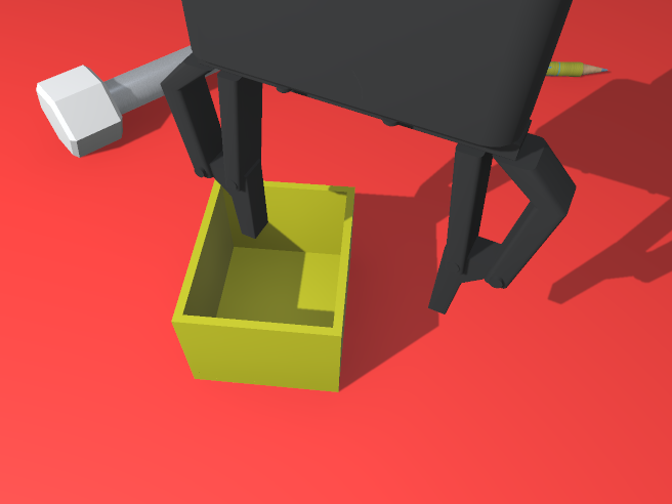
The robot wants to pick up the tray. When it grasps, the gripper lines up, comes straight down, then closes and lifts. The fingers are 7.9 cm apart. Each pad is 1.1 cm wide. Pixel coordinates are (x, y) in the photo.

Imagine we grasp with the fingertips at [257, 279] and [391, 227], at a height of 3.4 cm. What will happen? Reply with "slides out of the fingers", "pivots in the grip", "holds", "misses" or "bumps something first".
holds
